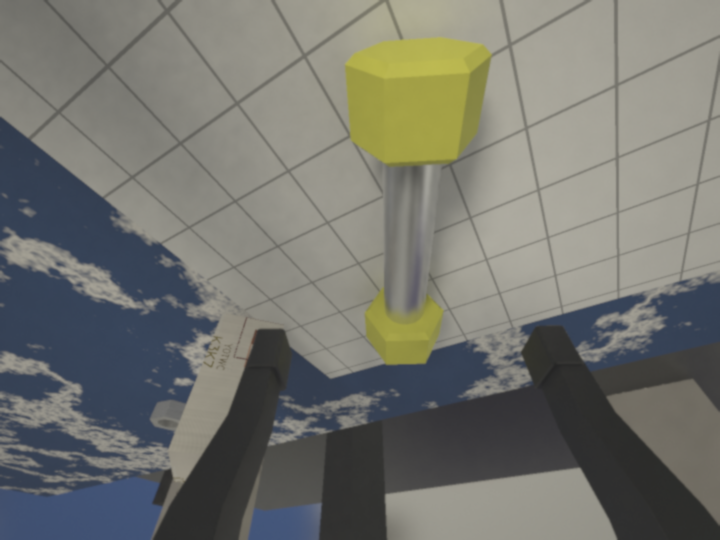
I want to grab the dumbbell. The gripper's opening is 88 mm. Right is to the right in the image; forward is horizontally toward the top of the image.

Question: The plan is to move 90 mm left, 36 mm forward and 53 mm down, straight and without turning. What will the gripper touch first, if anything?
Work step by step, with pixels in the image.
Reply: Path of the gripper's tip: [407, 340] to [185, 181]
Height above the table: 77 mm to 24 mm
Nothing is in the way.
Answer: Nothing
